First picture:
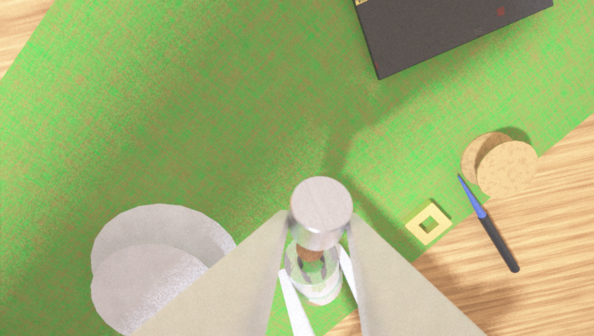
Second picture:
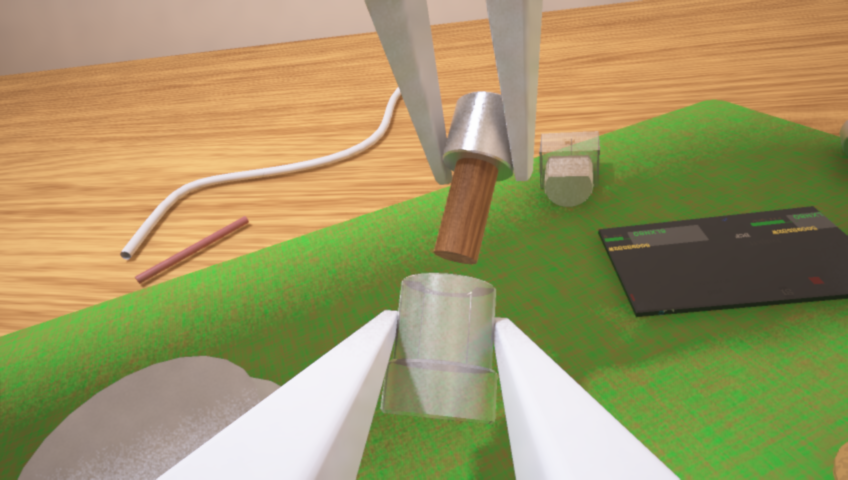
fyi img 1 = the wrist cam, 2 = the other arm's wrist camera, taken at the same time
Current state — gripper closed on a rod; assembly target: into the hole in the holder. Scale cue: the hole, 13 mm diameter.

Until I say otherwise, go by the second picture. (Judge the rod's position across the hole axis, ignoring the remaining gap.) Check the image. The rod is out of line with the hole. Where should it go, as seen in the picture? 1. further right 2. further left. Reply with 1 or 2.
2
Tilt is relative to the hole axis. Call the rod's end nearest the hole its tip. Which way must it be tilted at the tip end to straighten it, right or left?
right
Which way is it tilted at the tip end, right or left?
left
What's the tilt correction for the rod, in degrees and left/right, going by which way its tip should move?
9° right
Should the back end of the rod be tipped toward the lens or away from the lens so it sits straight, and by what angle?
Away from the lens, 6°
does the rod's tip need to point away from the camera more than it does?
no
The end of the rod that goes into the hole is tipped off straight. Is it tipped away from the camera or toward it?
away
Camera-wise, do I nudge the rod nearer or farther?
nearer
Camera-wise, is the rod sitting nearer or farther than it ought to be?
farther
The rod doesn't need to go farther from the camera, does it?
No, it doesn't.
